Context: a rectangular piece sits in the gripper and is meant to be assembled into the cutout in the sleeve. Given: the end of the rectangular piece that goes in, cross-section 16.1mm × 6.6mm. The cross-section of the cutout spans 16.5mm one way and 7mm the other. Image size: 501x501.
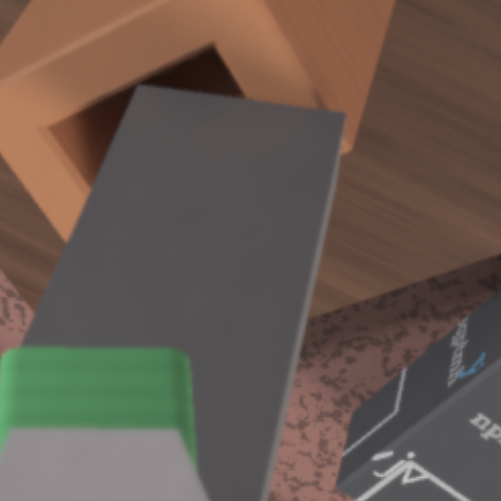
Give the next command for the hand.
Swing the rectangular piece's back end 2° further from the camera, pivoting on its tip. Roll it 35° anticlockwise, as seen from its back end. Shift the rectangular piece 6.7 mm to the left and 3.0 mm further from the camera. Then slide it straight in.

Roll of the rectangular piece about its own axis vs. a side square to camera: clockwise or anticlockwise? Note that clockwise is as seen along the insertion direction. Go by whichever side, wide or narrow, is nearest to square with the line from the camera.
Anticlockwise

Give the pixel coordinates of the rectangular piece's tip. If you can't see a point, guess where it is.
(237, 136)

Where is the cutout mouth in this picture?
(149, 127)

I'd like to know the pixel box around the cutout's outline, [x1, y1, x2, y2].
[44, 49, 259, 197]

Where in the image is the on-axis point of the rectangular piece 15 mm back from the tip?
(202, 244)

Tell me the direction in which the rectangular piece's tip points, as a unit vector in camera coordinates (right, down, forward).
[0.24, -0.65, 0.72]

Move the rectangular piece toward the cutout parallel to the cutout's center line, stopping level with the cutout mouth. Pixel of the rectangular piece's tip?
(239, 132)

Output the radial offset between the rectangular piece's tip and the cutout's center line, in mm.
7.3
